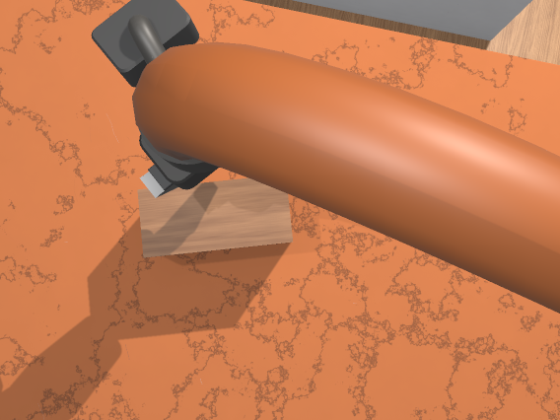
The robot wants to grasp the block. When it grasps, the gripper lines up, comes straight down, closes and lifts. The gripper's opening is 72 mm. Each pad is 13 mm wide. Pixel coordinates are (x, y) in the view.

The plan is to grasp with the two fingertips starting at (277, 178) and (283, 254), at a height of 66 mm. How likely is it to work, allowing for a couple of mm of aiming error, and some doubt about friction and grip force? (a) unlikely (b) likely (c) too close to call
c
